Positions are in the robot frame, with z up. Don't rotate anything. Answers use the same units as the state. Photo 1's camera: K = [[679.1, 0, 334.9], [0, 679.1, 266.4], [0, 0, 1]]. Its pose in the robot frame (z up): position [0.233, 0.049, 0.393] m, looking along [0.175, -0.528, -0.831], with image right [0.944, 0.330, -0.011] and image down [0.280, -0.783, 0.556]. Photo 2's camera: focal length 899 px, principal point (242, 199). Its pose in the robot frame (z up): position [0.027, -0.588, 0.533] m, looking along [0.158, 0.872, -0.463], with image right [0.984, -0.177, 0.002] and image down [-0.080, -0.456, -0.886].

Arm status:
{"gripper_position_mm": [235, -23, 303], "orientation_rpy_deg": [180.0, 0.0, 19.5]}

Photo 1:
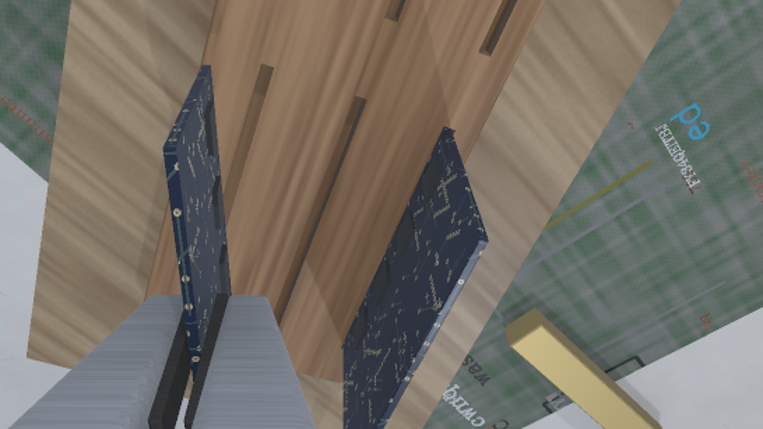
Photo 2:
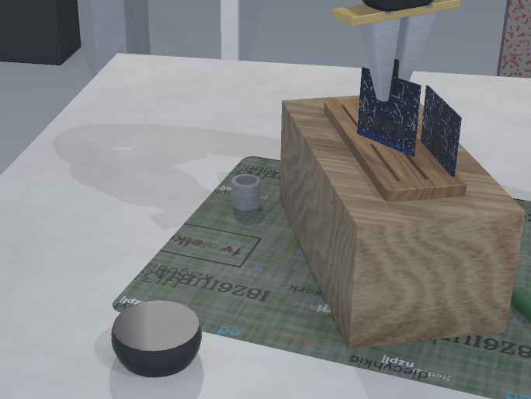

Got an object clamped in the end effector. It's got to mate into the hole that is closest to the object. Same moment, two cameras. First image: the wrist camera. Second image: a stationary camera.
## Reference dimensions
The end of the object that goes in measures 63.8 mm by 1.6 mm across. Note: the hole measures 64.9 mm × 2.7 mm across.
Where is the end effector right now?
[235, -23, 303]
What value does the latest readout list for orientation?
[180.0, 0.0, 19.5]
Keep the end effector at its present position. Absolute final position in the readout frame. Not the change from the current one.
[235, -23, 303]
